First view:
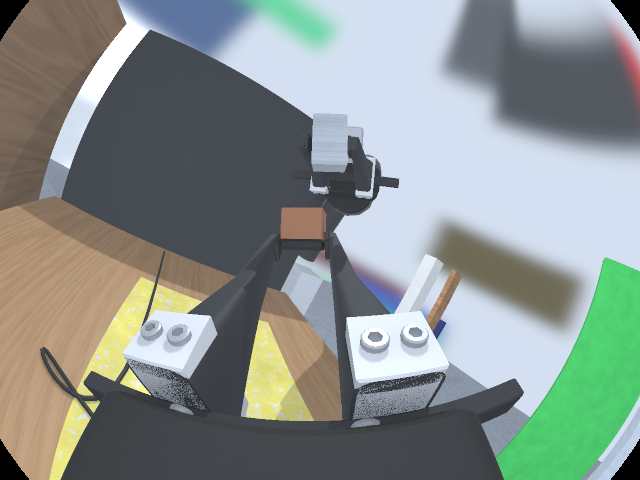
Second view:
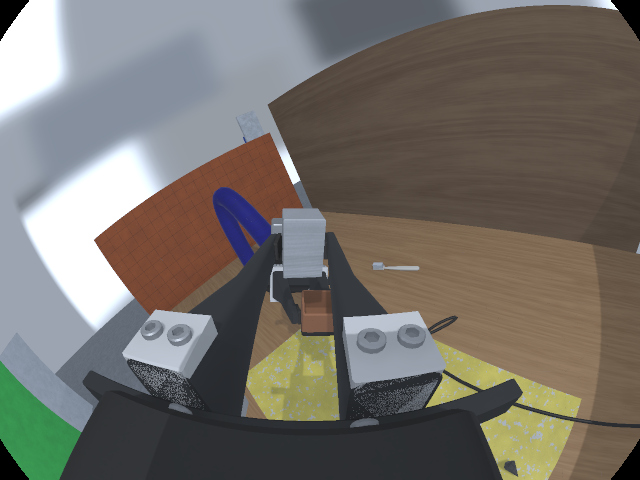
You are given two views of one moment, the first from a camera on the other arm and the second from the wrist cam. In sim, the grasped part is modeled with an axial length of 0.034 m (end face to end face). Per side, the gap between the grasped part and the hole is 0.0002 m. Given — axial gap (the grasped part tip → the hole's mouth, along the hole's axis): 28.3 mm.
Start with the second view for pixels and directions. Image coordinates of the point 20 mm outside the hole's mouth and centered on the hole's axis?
(323, 279)
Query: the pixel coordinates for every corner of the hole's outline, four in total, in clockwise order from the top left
(303, 290), (333, 291), (338, 313), (304, 313)
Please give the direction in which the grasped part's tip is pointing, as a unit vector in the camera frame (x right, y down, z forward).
[-0.06, 0.92, 0.38]
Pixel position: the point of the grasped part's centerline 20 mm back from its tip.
(301, 238)
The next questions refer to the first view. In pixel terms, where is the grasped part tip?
(329, 168)
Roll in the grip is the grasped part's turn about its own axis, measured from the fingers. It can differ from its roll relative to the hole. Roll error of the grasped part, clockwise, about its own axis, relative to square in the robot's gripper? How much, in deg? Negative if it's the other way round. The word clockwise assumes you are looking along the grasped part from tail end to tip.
-9.6
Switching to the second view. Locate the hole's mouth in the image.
(320, 301)
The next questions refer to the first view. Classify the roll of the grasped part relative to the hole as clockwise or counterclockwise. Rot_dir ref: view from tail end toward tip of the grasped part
Counterclockwise
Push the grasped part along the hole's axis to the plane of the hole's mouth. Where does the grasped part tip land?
(328, 211)
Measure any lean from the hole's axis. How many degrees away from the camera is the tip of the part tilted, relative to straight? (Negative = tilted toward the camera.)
7.1°
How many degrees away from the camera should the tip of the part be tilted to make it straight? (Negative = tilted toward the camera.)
-7.1°
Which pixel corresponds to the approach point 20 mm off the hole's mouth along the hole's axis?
(306, 180)
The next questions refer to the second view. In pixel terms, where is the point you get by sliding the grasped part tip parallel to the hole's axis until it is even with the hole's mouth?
(298, 302)
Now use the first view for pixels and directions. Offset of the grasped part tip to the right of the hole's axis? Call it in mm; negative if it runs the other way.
14.5
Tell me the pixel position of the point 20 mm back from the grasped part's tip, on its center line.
(329, 139)
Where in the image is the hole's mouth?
(305, 211)
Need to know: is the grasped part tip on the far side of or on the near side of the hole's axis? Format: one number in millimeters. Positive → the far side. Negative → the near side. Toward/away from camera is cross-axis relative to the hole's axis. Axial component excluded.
-1.1
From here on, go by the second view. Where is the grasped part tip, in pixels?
(300, 268)
